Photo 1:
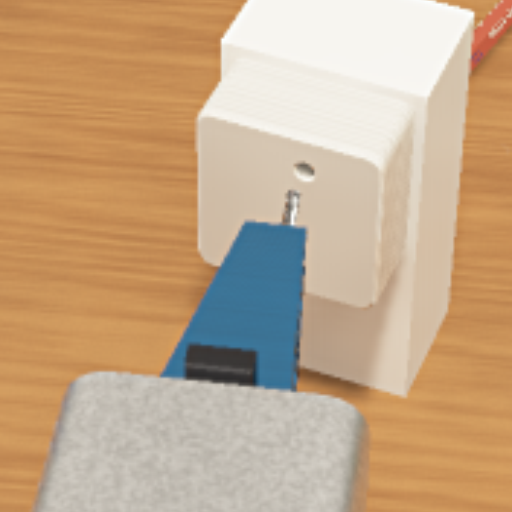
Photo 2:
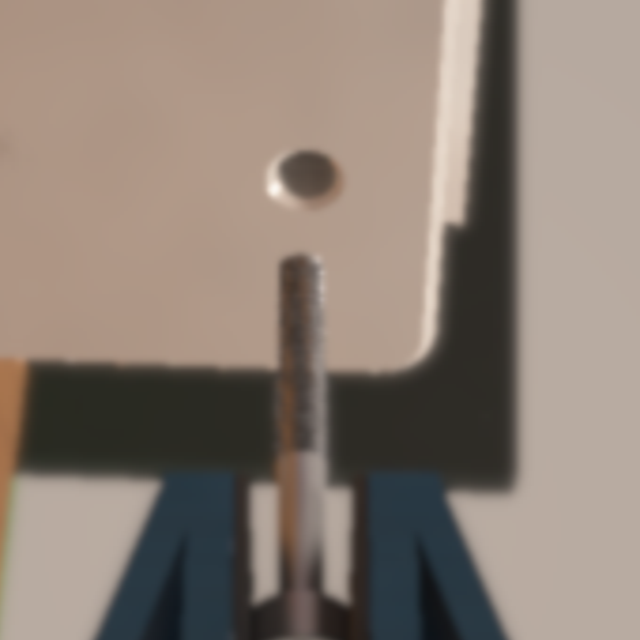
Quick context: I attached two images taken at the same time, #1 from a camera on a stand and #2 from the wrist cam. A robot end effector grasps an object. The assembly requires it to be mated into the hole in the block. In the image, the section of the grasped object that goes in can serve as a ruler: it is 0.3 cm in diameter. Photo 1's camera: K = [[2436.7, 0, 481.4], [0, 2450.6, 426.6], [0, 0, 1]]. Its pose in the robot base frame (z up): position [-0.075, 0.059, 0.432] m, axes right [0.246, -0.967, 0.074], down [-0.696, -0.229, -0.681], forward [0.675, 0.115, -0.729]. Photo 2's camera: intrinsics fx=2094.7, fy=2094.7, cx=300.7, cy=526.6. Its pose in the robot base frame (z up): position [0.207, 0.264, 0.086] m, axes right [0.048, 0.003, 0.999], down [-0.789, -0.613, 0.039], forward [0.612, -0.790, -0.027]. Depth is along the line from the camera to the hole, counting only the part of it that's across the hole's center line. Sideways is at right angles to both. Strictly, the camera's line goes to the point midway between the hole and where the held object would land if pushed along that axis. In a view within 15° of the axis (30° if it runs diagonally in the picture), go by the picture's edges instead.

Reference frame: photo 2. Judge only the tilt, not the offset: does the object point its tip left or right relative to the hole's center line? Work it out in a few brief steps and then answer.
Tip at [301, 265]
20 mm back along its center line: [301, 547]
If it were straight, that would be at [284, 498]
The difference has a component of 20.5 px right
At about 17.33 px/mm, that's 20.5 / 17.33 = 1.2 mm
Its tail end leans asin(1.2 / 20) = 3° that way, so its tip points left
Answer: left

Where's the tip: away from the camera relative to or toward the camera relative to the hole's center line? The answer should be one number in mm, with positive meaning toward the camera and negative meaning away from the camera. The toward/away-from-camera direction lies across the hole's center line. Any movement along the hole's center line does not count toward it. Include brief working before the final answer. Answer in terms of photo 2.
Photo 2: tip at [301, 265], hole at [305, 180]
Photo 1: tip at [294, 194], hole at [304, 171]
Let g be the gap along the axis, d the offset away from photo 2's camera, and s the offset to the right in photo 2
s ≈ 0.1 mm
In photo 2 it looks 5.3 mm out along the axis: 0.63 g + 0.78 d = 5.3
In photo 1 it looks 5.3 mm out along the axis: 0.71 g - 0.23 d - 0.67 s = 5.3
Solving: g = 7.7 mm, d = 0.5 mm
Answer: -0.5

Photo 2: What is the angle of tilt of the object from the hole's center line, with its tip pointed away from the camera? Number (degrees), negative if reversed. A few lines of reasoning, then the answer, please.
If it were straight, the object would be seen about 41° from end-on
It's seen about 55° from end-on
Its tail end leans 55 - 41 = 14° away from the camera, so its tip points toward the camera
Answer: -14
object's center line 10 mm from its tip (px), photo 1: [288, 224]
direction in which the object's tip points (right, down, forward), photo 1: [0.07, -0.69, 0.72]
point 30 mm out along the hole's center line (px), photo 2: [281, 521]
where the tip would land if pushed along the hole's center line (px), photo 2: [306, 187]
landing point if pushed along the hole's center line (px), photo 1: [307, 172]
